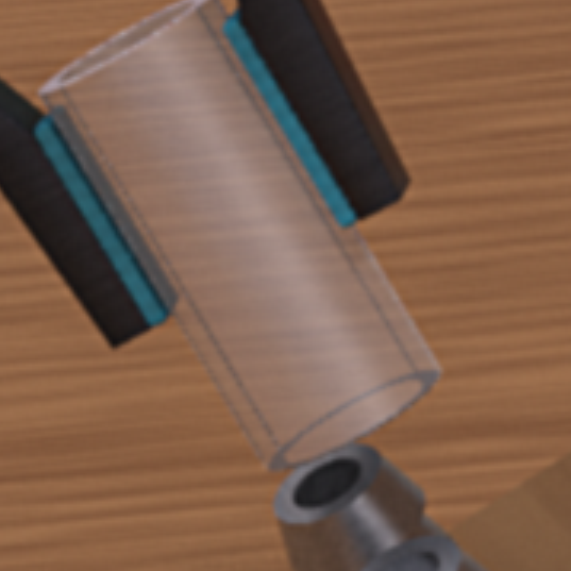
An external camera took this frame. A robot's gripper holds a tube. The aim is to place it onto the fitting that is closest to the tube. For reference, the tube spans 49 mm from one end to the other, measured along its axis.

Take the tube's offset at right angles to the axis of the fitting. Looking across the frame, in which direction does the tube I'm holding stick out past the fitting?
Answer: To the right.
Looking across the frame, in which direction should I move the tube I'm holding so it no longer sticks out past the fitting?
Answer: To the left.
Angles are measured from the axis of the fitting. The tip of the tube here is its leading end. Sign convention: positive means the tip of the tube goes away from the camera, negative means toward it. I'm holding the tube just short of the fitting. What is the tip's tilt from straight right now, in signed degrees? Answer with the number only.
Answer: -18
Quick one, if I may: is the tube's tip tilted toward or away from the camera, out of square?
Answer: Toward
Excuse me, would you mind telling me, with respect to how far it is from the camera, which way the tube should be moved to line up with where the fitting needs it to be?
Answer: Farther from the camera
